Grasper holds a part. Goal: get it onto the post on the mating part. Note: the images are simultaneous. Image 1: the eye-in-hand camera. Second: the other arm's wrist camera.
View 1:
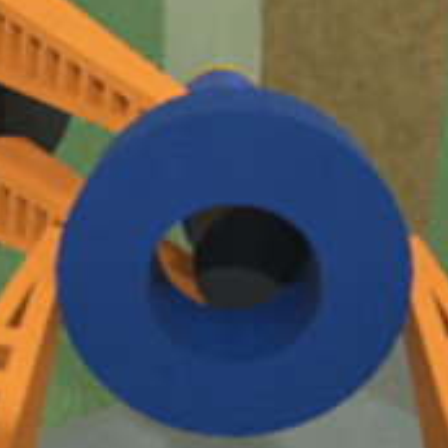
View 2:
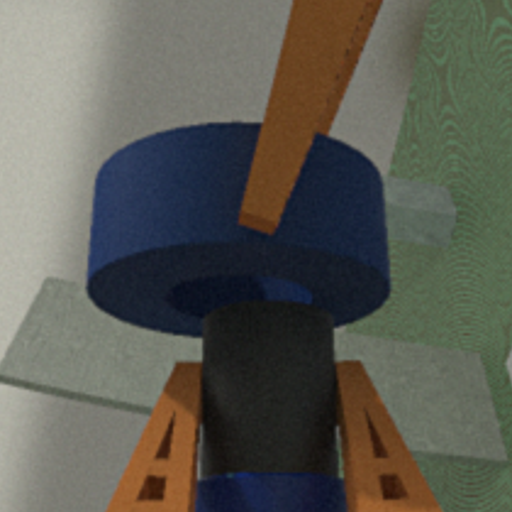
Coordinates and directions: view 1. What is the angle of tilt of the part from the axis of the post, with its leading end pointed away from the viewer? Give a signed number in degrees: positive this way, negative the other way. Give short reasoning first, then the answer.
If it were straight, the part would be seen about 21° from end-on
It's seen about 20° from end-on
Its rear end leans 21 - 20 = 1° toward the viewer, so its leading end points away from the viewer
Answer: +1
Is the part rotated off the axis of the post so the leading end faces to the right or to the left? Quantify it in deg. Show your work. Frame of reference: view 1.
Leading end at [233, 240]
10 mm back along its center line: [233, 262]
If it were straight, that would be at [237, 263]
The difference has a component of 3.4 px to the left
At about 6.63 px/mm, that's 3.4 / 6.63 = 0.5 mm
Its rear end leans asin(0.5 / 10) = 3° that way, so its leading end points to the right
Answer: Right, 3°
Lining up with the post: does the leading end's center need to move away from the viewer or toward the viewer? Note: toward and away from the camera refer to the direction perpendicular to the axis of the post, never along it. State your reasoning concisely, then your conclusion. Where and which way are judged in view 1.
View 1: leading end at [233, 240], post at [260, 266]
View 2: leading end at [238, 300], post at [268, 323]
Let g be the gap along the axis, d the offset away from view 1's camera, and s the offset to the right in view 1
s ≈ -3.4 mm
In view 1 it looks -5.2 mm out along the axis: 0.39 g + 0.92 d + 0.03 s = -5.2
In view 2 it looks 3.9 mm out along the axis: 0.94 g - 0.12 d - 0.32 s = 3.9
Solving: g = 2.2 mm, d = -6.5 mm
Answer: Away
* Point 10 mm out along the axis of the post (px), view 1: [266, 290]
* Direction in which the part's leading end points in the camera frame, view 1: [0.01, -0.11, 0.99]
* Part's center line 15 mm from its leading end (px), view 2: [238, 218]
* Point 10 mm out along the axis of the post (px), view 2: [267, 270]
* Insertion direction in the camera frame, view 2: [0.00, 0.87, -0.49]
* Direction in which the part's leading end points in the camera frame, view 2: [0.00, 0.90, -0.45]
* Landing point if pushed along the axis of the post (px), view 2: [238, 312]
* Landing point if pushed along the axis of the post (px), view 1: [232, 235]
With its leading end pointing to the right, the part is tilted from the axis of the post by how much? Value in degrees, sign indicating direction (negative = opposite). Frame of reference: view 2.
0
